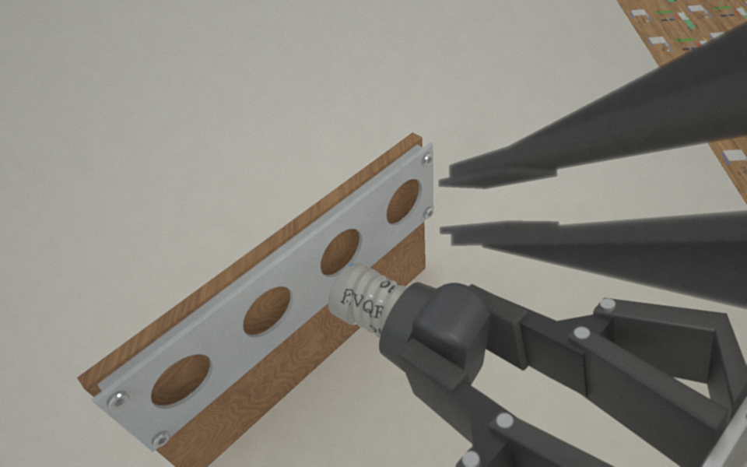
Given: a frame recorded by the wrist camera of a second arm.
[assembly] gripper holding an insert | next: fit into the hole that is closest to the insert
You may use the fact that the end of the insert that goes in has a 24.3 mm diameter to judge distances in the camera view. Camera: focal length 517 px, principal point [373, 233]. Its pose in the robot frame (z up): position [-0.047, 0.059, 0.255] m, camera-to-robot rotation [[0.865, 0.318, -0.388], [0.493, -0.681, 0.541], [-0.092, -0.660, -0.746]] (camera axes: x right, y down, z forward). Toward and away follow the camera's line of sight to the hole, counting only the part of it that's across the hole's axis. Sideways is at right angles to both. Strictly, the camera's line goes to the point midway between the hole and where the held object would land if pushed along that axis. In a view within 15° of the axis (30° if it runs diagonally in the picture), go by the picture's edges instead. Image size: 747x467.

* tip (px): [345, 287]
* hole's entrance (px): [341, 253]
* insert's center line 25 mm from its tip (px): [394, 314]
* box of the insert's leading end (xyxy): [328, 262, 361, 312]
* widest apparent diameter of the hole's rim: 56 px
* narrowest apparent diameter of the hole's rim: 30 px
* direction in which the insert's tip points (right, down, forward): [-0.81, -0.39, 0.43]
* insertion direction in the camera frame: [-0.70, -0.49, 0.52]
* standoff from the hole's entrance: 15 mm
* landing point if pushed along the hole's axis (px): [322, 269]
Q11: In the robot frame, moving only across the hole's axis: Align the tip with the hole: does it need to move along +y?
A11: yes
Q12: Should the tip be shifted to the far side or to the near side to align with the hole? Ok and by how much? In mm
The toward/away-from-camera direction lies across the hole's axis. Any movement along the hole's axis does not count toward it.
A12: far side, 5 mm
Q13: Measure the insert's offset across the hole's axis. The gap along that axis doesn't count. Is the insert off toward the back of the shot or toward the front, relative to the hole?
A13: Toward the front
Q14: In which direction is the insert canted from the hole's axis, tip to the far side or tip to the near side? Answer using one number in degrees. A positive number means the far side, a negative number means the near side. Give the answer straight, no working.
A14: -4
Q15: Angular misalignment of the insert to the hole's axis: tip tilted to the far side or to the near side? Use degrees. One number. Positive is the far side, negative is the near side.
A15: -4
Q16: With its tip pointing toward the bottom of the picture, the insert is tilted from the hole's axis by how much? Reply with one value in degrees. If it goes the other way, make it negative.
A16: 9
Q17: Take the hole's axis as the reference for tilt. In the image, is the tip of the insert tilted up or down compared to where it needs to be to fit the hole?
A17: down
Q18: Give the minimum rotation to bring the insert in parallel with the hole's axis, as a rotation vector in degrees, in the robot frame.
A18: [0, 0, -10]
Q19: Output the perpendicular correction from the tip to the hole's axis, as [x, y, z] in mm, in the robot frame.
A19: [3.1, 11.4, -0.1]
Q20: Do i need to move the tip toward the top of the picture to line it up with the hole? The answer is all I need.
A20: yes
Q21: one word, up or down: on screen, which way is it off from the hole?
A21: down
